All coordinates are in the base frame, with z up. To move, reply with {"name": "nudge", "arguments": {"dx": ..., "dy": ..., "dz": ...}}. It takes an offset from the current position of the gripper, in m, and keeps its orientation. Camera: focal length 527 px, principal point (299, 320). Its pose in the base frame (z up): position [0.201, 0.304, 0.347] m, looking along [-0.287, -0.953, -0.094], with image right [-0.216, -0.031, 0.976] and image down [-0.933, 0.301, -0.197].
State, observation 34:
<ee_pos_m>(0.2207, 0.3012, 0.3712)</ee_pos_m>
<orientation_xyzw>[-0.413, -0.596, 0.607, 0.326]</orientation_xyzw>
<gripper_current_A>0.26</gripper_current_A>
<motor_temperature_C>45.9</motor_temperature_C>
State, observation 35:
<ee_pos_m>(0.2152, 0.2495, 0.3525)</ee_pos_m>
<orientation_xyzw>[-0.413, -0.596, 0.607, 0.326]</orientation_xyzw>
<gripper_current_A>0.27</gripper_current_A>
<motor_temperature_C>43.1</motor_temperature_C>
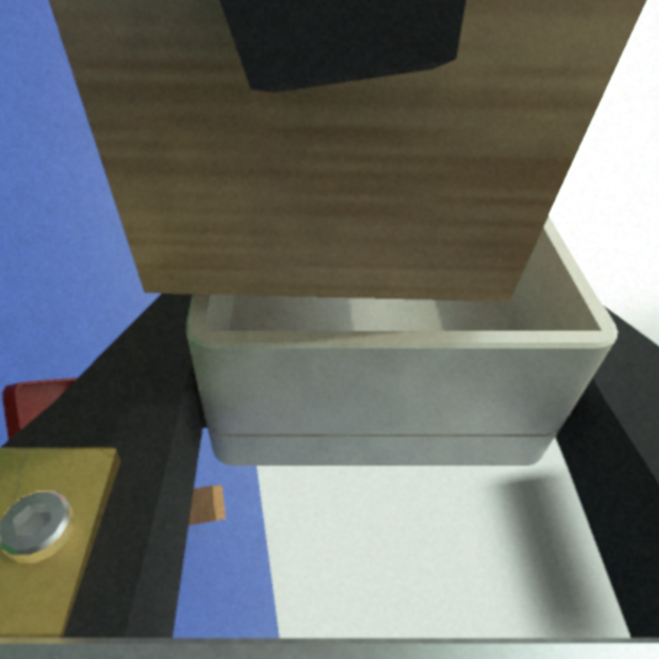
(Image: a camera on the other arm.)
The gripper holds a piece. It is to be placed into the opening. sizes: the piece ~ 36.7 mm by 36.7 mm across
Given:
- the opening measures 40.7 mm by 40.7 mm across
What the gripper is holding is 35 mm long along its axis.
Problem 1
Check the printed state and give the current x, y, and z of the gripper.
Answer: (0.2152, 0.2495, 0.3525)
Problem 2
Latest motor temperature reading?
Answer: 43.1 C
